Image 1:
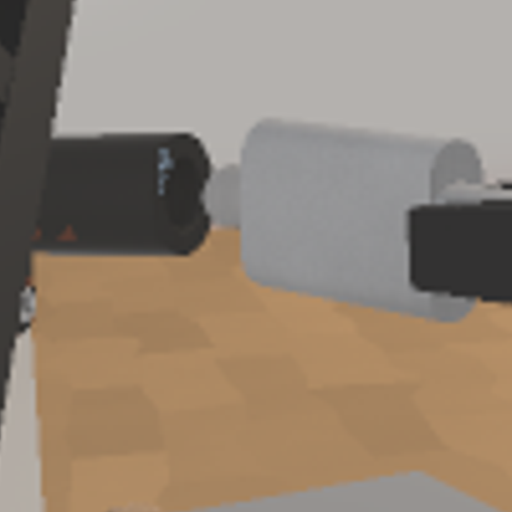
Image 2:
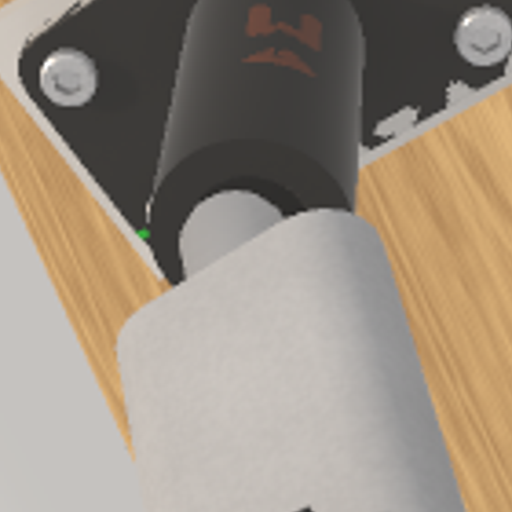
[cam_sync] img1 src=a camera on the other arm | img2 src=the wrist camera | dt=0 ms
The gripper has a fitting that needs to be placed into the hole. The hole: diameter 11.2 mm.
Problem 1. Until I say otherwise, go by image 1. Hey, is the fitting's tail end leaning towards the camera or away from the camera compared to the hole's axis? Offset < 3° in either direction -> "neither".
Towards
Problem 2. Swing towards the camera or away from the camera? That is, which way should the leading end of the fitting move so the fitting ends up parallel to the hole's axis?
Towards
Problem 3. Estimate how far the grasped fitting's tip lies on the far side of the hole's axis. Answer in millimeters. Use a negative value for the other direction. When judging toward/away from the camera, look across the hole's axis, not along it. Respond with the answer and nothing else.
3.6
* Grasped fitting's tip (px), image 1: x=221, y=194
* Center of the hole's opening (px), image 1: x=184, y=194
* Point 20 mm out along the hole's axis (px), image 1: x=298, y=193
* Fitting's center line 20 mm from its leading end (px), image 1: x=314, y=209
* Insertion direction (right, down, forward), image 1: [-0.89, 0.05, 0.45]
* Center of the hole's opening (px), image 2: x=251, y=233
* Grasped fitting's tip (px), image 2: x=230, y=226
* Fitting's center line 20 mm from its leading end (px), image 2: x=267, y=382
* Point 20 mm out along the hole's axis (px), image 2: x=236, y=350
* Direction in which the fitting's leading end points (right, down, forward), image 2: [-0.17, -0.76, 0.63]
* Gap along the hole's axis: 4.6 mm
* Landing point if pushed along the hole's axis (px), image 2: x=234, y=201
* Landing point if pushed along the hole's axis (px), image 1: x=196, y=194
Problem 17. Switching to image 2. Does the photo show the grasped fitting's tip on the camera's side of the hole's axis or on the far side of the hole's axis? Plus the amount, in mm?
3.0 mm to the camera's side
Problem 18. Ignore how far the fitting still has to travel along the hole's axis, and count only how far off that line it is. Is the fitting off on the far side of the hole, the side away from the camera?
No
